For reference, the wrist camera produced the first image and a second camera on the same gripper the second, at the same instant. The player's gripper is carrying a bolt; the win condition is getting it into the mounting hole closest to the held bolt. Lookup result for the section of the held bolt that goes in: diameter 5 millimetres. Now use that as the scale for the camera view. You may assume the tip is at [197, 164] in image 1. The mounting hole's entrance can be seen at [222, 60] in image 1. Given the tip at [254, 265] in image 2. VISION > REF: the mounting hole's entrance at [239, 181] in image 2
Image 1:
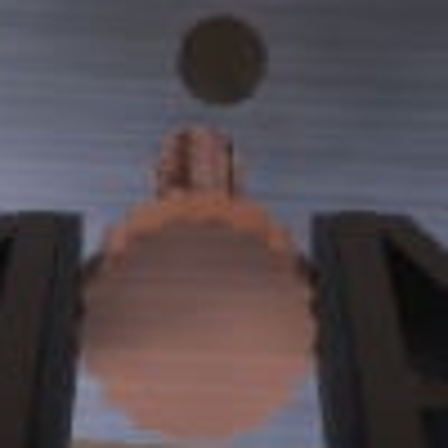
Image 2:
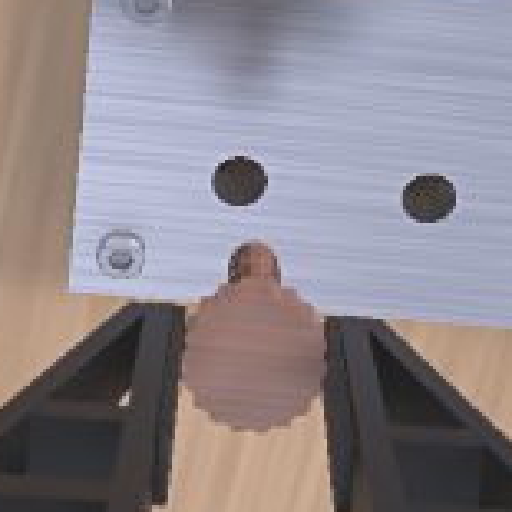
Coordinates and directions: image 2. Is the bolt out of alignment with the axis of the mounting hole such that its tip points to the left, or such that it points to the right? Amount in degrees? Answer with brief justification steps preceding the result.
Tip at [254, 265]
20 mm back along its center line: [254, 360]
If it were straight, that would be at [261, 397]
The difference has a component of 5.5 px to the left
At about 12.3 px/mm, that's 5.5 / 12.3 = 0.4 mm
Its rear end leans asin(0.4 / 20) = 1° that way, so its tip points to the right
=> Right, 1°
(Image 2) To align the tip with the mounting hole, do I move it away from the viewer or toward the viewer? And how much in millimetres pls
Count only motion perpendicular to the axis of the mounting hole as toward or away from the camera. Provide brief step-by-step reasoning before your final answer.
Tip at [254, 265], mounting hole at [239, 181]
Gap along the axis ≈ 20.3 mm
Pushed straight in, it lands at [248, 164]
Its miss has a component of 17.0 px toward the viewer
Scale that way ≈ 8.28 px/mm
Offset = 17.0 / 8.28 = 2.1 mm
=> Away, 2.1 mm
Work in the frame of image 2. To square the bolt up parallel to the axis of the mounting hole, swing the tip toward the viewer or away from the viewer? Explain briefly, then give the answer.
If it were straight, the bolt would be seen about 32° from end-on
It's seen about 22° from end-on
Its rear end leans 32 - 22 = 10° toward the viewer, so its tip points away from the viewer
=> Toward
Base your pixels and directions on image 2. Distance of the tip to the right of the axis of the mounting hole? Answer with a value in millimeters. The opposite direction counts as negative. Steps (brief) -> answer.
Tip at [254, 265], mounting hole at [239, 181]
Gap along the axis ≈ 20.3 mm
Pushed straight in, it lands at [248, 164]
Its miss has a component of 9.8 px to the right
Scale that way ≈ 9.19 px/mm
Offset = 9.8 / 9.19 = 1.1 mm
=> 1.1
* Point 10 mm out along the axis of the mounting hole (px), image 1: [217, 91]
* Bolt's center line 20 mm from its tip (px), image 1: [197, 323]
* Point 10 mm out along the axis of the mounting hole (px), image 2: [241, 228]
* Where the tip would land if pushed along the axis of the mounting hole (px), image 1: [209, 93]
